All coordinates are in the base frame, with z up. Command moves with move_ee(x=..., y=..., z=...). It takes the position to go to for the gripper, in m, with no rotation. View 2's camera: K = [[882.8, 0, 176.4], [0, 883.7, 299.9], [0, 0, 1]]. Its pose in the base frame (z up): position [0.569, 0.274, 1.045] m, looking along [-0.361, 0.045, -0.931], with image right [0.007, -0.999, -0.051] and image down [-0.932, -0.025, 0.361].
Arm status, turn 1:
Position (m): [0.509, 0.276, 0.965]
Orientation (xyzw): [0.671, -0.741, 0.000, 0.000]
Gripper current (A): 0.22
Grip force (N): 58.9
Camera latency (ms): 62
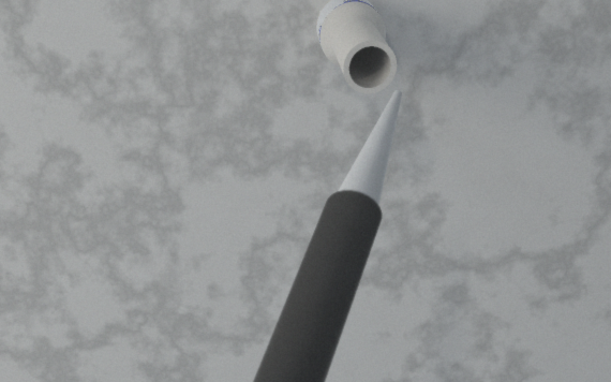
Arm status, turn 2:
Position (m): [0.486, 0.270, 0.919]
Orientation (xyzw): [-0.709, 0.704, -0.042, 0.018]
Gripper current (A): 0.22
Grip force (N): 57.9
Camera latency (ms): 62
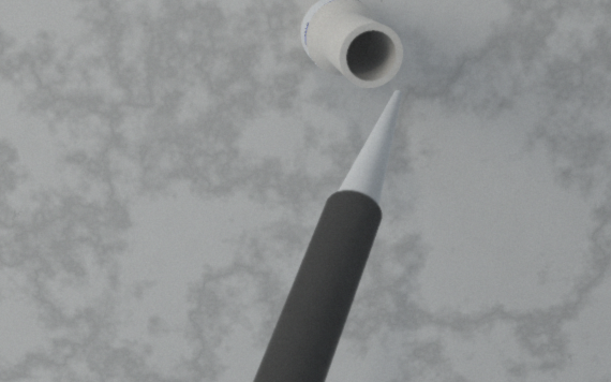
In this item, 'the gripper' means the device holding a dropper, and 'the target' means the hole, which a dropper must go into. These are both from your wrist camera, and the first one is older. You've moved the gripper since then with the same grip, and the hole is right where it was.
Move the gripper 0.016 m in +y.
move_ee(x=0.486, y=0.286, z=0.919)
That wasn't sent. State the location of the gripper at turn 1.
[0.509, 0.276, 0.965]
